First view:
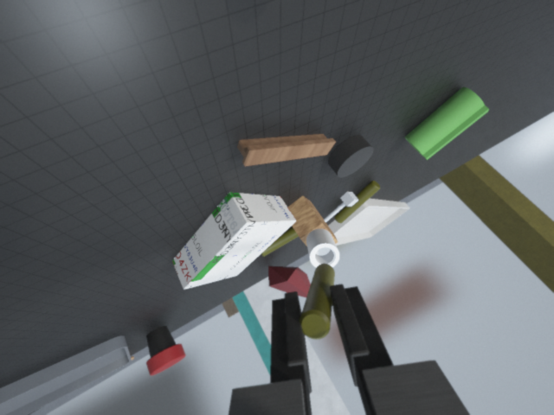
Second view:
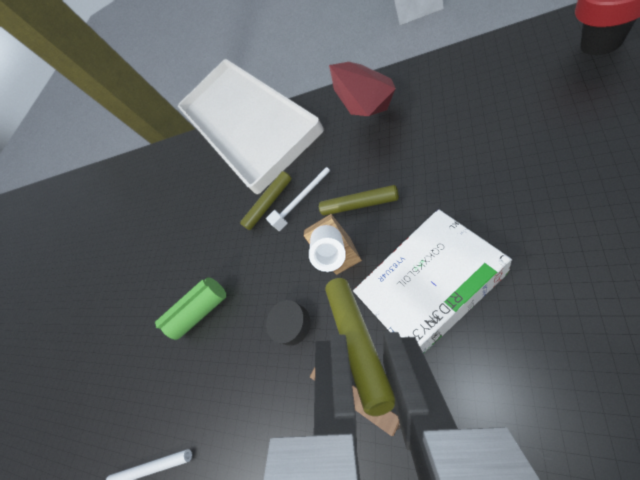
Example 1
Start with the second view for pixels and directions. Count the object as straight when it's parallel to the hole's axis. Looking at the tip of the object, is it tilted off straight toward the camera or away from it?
Toward

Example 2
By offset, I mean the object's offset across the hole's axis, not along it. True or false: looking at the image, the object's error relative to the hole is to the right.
True

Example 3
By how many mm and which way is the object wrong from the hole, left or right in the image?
3.6 mm right

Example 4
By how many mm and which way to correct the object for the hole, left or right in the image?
3.6 mm left

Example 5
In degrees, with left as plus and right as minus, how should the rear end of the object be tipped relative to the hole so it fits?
+10°

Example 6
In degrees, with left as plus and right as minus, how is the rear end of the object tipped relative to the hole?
-10°

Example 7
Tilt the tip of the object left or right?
Right

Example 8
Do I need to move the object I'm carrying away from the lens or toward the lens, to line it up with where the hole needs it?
I need to move it toward the lens.

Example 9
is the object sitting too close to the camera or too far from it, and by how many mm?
too far from the camera, 5.8 mm

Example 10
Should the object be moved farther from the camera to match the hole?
No
